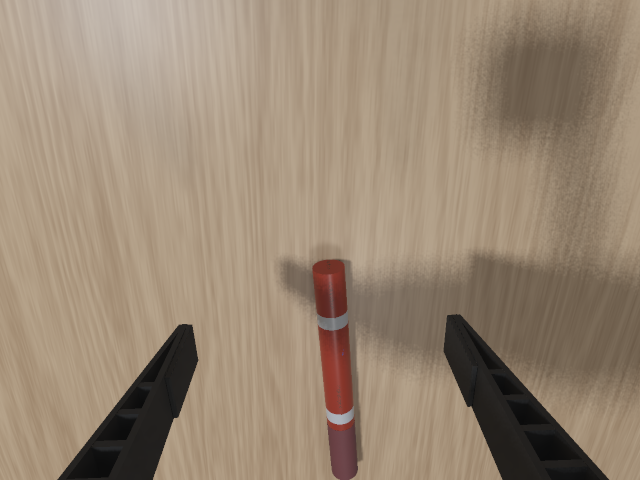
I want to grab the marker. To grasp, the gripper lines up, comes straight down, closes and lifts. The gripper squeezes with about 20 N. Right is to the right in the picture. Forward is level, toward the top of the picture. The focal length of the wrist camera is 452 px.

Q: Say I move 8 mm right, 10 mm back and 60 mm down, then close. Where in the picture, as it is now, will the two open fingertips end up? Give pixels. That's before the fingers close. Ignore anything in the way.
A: (244, 283) and (425, 276)

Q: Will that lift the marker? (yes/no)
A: no
